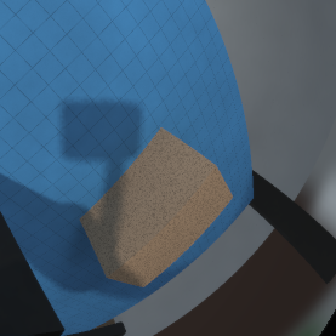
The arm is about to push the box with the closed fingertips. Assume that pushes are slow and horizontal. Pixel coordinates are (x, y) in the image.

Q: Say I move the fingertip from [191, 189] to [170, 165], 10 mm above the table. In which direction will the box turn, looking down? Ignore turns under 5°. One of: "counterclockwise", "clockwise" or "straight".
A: counterclockwise
